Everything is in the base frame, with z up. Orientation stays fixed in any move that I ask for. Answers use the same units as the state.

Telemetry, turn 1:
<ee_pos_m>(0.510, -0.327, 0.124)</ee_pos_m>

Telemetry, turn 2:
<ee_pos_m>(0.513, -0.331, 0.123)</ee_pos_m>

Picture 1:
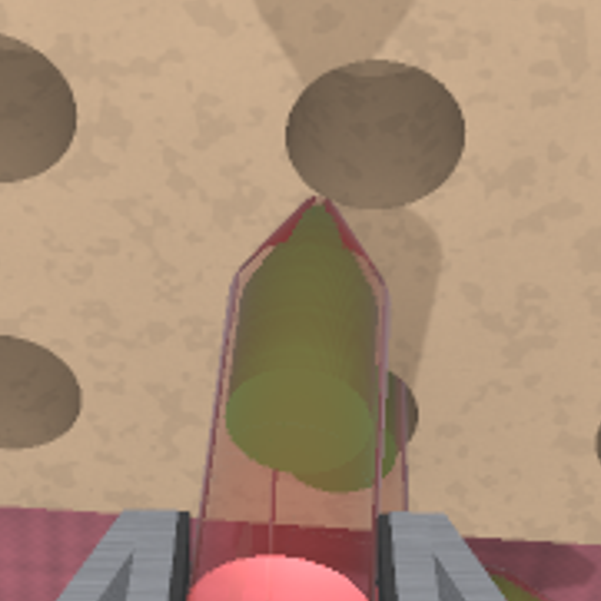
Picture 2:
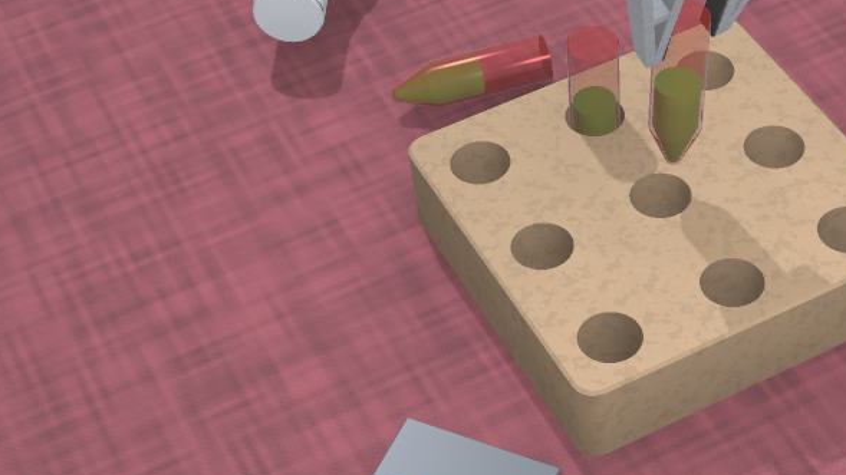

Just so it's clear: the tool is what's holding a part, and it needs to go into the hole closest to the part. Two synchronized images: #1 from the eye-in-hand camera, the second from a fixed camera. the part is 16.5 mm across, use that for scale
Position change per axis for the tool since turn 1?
(0.003, -0.004, -0.001)
